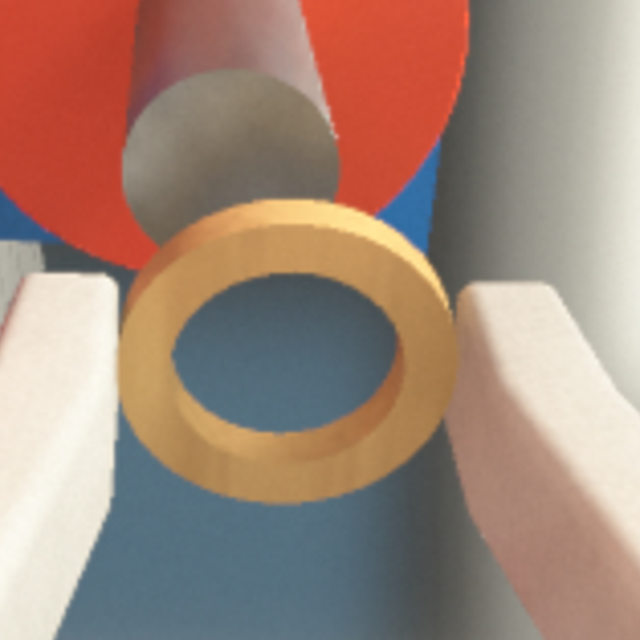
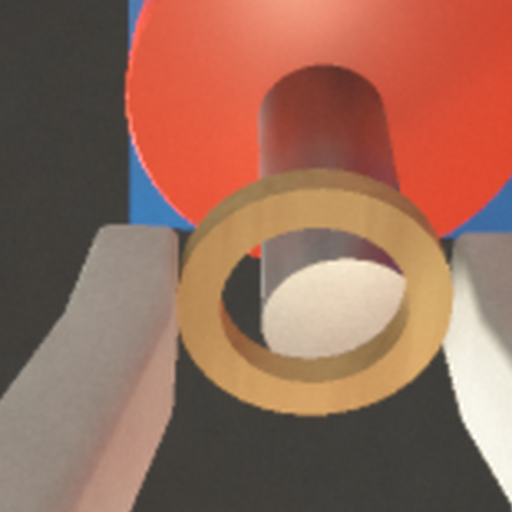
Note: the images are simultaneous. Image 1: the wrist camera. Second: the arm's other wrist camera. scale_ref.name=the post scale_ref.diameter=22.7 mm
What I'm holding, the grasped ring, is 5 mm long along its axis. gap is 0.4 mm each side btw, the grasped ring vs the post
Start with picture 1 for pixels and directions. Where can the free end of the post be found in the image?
(230, 173)
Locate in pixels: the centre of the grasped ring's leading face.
(284, 342)
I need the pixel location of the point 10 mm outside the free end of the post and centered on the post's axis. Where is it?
(234, 213)
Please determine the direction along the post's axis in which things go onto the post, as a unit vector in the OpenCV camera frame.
[-0.01, -0.43, 0.90]
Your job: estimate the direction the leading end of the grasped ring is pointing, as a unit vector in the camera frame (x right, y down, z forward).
[-0.01, -0.51, 0.86]
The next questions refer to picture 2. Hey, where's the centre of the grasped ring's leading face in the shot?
(312, 284)
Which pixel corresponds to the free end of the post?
(342, 322)
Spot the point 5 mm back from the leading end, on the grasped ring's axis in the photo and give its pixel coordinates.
(314, 308)
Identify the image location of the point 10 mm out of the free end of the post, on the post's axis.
(348, 373)
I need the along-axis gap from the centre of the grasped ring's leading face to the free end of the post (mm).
9.4
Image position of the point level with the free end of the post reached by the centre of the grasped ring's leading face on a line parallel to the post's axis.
(308, 239)
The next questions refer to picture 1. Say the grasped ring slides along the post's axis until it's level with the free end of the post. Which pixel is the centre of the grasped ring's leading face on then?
(278, 299)
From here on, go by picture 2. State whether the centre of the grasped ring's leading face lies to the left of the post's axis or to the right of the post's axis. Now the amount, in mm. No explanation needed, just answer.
3.6 mm left
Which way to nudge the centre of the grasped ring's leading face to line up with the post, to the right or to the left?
right
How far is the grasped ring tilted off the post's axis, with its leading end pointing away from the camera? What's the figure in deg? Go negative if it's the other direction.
5
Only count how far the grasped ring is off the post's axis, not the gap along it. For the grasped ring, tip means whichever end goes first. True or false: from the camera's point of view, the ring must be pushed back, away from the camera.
True
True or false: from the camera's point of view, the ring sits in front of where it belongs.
True
